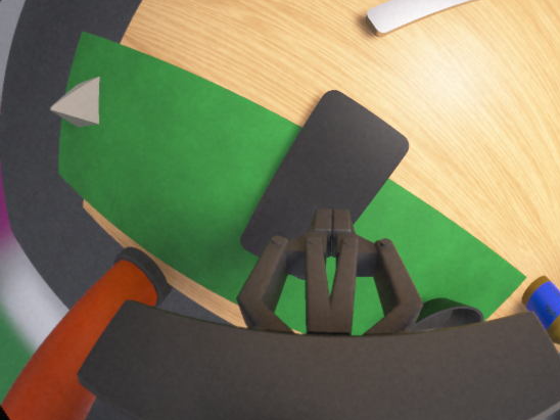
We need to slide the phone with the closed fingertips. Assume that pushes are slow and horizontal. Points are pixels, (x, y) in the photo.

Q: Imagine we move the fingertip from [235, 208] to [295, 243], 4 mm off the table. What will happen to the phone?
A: It slides, and turns counterclockwise by about 30° (seen from above).
